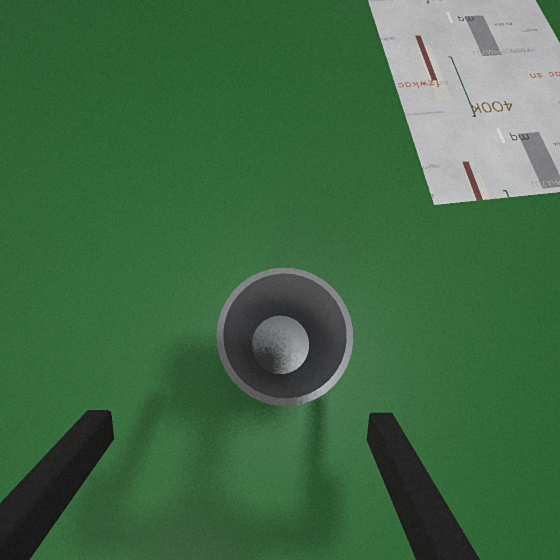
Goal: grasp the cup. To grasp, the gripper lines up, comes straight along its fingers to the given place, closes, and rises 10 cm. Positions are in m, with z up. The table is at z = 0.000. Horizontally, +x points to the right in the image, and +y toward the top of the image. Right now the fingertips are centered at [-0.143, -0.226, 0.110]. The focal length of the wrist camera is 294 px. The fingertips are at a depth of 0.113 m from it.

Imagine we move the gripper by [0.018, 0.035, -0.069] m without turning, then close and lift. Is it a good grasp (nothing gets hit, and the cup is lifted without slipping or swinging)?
Yes.
